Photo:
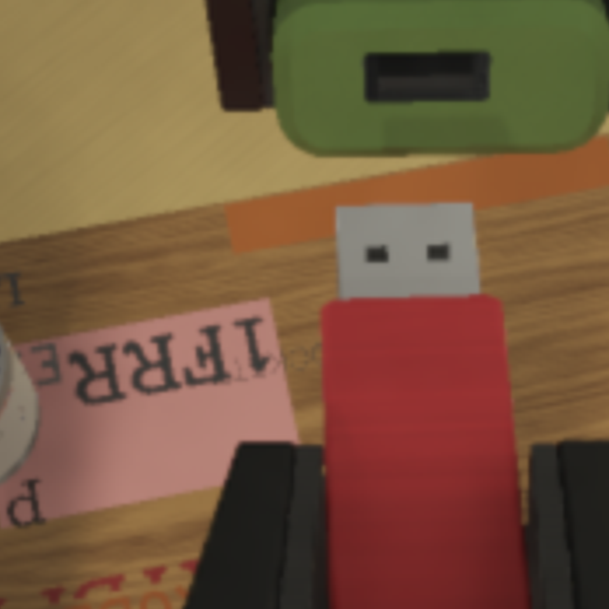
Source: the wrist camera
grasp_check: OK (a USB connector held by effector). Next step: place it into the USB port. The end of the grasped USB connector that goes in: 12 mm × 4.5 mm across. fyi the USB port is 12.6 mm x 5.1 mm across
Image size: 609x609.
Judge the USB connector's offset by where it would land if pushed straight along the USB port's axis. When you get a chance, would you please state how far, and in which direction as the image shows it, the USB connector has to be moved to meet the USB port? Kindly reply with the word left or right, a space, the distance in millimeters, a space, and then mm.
right 3.1 mm
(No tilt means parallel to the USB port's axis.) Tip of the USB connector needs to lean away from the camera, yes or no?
Yes
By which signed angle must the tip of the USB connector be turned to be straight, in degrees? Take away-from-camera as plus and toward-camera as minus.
+21°
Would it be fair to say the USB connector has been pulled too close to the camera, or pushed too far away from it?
pushed
